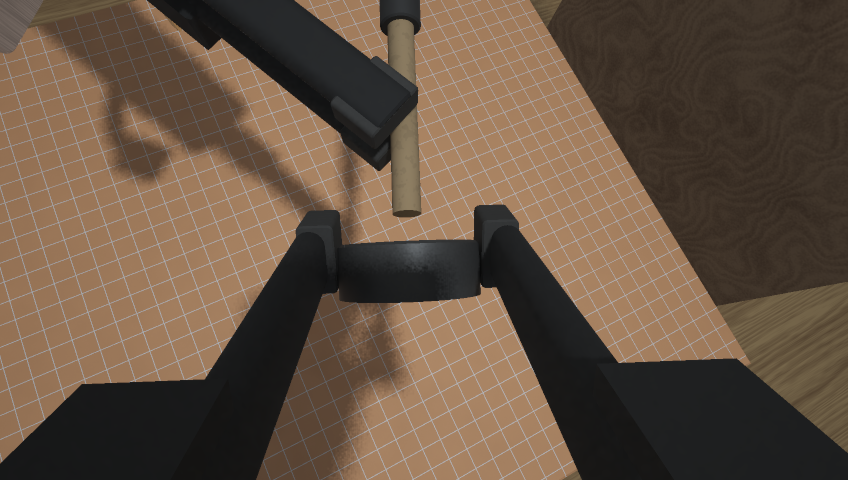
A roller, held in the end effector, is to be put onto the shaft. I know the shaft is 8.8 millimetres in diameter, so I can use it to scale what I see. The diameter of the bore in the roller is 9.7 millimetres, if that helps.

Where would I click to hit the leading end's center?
(408, 243)
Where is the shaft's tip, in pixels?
(406, 213)
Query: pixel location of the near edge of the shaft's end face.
(406, 210)
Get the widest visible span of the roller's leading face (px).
141
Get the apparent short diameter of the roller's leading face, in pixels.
5
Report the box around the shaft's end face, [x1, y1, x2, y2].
[392, 209, 421, 217]
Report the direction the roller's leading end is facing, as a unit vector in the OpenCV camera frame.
[-0.04, -1.00, 0.04]
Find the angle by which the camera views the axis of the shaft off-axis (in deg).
75
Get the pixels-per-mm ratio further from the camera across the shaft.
0.9
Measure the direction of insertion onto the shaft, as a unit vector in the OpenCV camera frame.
[-0.04, -0.98, 0.21]
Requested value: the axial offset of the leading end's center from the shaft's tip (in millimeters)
9
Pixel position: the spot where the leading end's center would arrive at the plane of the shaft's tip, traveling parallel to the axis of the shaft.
(407, 212)
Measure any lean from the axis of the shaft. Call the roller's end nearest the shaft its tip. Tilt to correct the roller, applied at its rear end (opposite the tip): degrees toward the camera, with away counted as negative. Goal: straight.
9°
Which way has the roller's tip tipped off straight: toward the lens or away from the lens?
Toward the lens, by 9°.
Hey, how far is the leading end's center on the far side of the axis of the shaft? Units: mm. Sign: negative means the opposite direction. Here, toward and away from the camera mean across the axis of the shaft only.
-1
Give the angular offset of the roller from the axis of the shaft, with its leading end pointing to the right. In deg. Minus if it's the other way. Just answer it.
0
